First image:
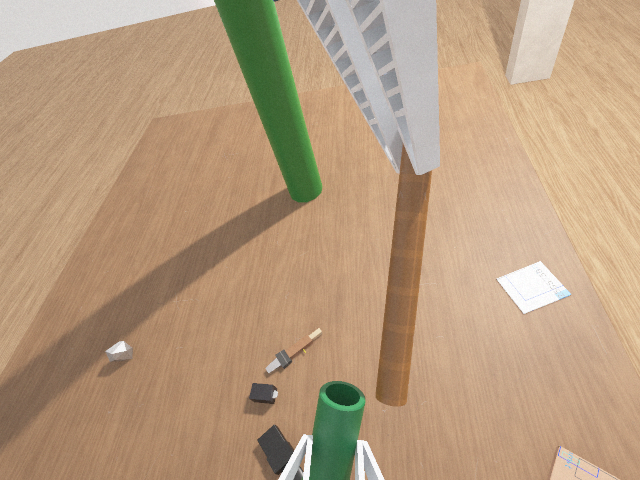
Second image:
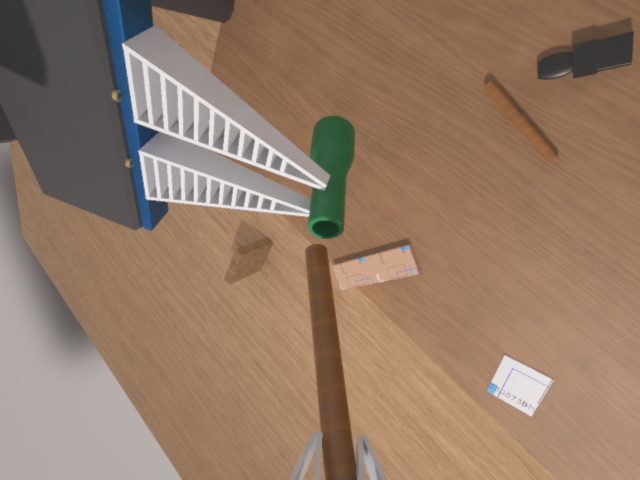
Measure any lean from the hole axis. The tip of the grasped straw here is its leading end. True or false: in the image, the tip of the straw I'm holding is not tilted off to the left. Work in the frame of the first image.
True
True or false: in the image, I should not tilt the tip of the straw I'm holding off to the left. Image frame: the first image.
False
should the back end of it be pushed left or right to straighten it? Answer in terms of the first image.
right
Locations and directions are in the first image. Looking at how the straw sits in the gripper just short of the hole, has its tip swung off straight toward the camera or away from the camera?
Its tip has swung 8.9° toward the camera.
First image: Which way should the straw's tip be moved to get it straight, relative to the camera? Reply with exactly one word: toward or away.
away
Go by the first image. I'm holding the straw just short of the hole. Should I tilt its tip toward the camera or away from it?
Away from the camera.
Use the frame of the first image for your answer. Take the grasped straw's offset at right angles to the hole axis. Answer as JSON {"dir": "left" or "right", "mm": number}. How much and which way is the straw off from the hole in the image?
{"dir": "right", "mm": 15.8}
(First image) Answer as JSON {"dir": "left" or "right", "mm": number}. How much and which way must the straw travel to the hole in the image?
{"dir": "left", "mm": 15.8}
